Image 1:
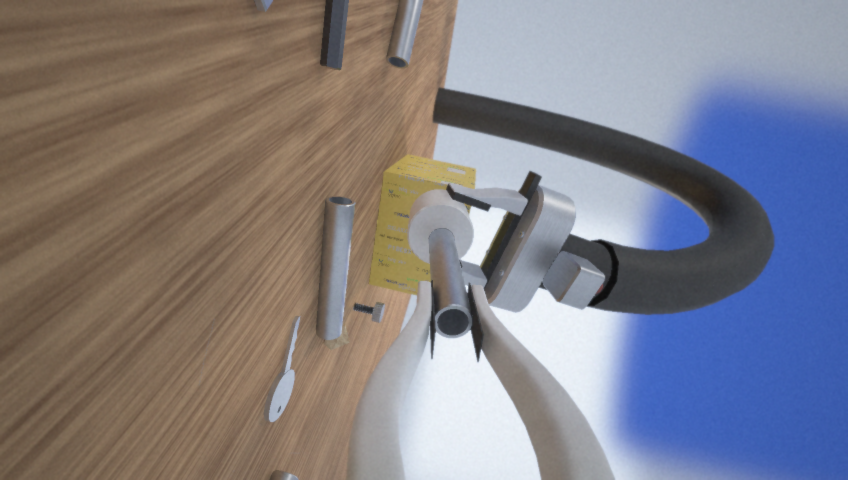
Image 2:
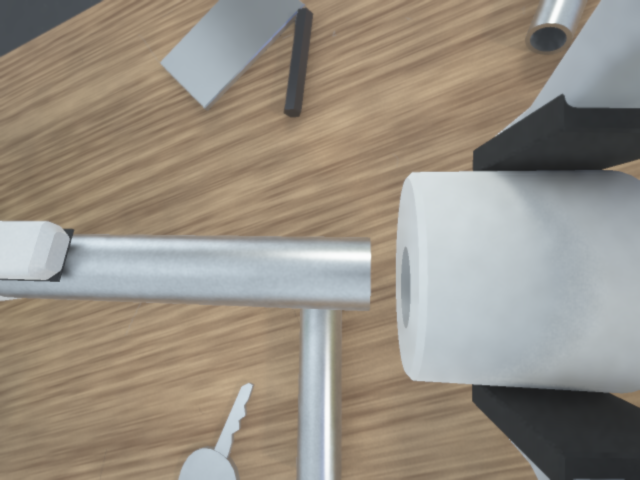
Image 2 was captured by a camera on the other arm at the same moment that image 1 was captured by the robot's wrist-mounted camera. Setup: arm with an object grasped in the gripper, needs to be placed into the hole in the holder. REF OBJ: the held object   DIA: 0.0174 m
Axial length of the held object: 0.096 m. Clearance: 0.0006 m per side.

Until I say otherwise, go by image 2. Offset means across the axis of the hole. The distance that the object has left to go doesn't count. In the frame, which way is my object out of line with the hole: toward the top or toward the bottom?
top
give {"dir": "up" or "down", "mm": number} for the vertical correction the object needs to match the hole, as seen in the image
{"dir": "down", "mm": 2.8}
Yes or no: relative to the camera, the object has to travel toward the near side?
Yes
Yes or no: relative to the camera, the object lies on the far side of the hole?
Yes
